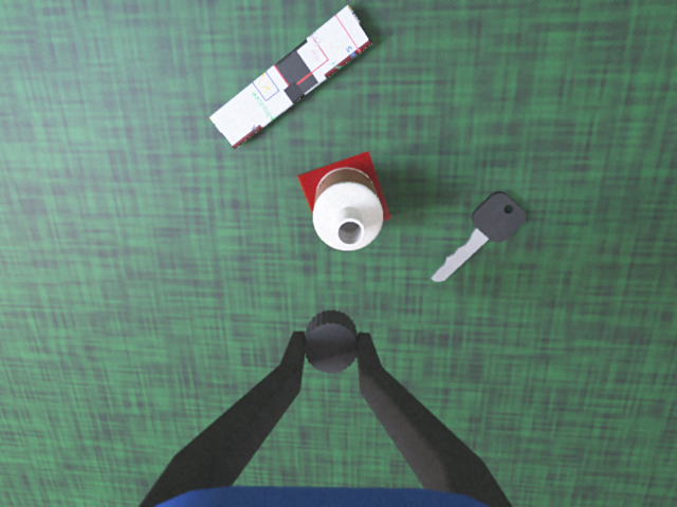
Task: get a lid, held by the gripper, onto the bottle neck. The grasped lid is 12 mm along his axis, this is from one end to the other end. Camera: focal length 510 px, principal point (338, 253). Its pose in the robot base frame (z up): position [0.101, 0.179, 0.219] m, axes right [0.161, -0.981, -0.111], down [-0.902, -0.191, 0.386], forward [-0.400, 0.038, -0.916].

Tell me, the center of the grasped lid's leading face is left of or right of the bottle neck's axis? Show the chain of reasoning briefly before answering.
Leading end at (331, 333), bottle neck at (350, 233)
Gap along the axis ≈ 12.5 mm
Pushed straight on, it lands at (331, 316)
Its miss has a component of 22.5 px left
Scale that way ≈ 2.8 px/mm
Offset = 22.5 / 2.8 = 8.0 mm
So: left
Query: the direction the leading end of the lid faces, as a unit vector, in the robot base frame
[-0.17, 0.09, -0.98]
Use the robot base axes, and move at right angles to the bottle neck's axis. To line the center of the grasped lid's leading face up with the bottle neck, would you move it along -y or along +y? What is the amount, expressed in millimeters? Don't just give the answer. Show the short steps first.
Move right ≈ 8.0 mm, along [0.20, -0.97, -0.13]
Move farther from the camera ≈ -32.1 mm, along [-0.98, -0.21, 0.04]
y: 8.0 × -0.97 + -32.1 × -0.21 = -1.0 mm
So: 1.0 mm -y
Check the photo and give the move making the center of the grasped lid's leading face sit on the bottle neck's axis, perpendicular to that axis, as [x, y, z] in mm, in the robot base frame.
[33.0, -1.1, -2.3]
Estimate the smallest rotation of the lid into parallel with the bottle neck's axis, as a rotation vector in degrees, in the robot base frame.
[1, -6, -1]
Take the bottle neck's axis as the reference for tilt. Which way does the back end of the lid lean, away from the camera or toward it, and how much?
Toward the camera, 6 degrees.
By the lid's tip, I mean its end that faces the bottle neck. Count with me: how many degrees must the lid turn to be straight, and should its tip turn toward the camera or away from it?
6 degrees, toward the camera.
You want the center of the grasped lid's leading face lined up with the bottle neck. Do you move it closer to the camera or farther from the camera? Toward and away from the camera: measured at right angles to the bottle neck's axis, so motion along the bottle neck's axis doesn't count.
closer
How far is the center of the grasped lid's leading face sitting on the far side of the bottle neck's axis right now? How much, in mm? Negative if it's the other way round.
32.1
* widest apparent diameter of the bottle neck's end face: 30 px
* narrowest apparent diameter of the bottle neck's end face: 29 px
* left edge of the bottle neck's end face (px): (334, 233)
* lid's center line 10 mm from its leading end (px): (331, 345)
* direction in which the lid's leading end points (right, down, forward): [-0.01, -0.25, 0.97]
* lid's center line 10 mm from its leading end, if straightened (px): (331, 348)
